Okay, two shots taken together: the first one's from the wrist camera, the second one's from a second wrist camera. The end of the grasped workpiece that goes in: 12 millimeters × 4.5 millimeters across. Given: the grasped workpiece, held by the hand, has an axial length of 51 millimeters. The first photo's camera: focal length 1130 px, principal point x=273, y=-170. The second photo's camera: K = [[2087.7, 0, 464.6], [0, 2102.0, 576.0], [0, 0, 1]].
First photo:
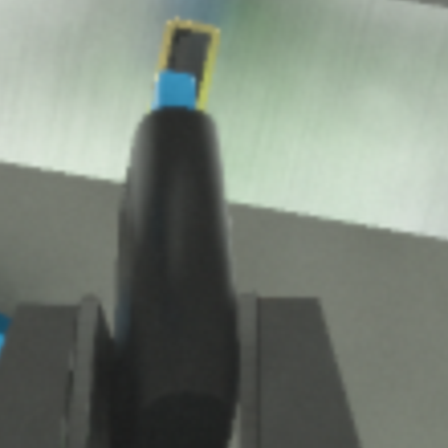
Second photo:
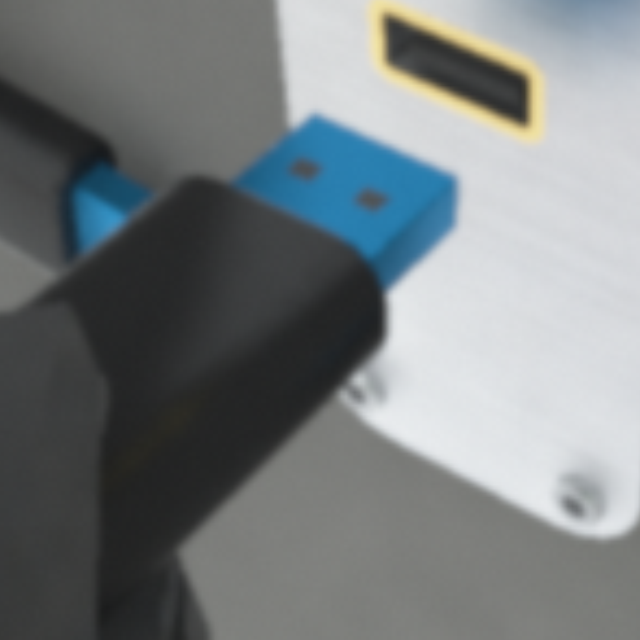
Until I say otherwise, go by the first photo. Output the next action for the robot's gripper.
Tilt the grasped workpiece's tail end 6° left, pivoting on its tip. Shift the grasped workpiece 1.3 mm right and 0.8 mm closer to the camera. Then guide it straight in.
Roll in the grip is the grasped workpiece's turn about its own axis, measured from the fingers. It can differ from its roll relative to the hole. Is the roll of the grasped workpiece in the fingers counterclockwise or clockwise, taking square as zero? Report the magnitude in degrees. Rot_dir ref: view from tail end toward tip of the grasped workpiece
Clockwise, 13°
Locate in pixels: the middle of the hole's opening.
x=184, y=73
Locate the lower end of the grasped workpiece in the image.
x=167, y=114
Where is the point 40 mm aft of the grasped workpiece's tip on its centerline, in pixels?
x=174, y=356
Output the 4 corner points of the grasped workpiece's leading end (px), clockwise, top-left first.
x=158, y=69, x=194, y=74, x=176, y=158, x=140, y=154
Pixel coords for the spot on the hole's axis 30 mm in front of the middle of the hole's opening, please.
x=166, y=206
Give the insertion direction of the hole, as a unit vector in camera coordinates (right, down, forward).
[-0.01, -0.26, 0.97]
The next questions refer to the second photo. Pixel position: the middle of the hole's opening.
x=455, y=69
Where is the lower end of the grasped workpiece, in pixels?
x=386, y=168
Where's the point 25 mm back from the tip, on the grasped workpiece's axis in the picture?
x=154, y=375
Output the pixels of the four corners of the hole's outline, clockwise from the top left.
x=380, y=7, x=531, y=73, x=530, y=131, x=384, y=66
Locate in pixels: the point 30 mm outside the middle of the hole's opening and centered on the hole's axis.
x=184, y=333
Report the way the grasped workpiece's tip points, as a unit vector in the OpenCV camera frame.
[0.54, -0.61, 0.57]
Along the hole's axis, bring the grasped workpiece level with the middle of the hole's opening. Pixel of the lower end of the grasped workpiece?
x=466, y=89
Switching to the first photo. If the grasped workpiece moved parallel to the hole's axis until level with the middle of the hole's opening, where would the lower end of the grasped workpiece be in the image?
x=173, y=77
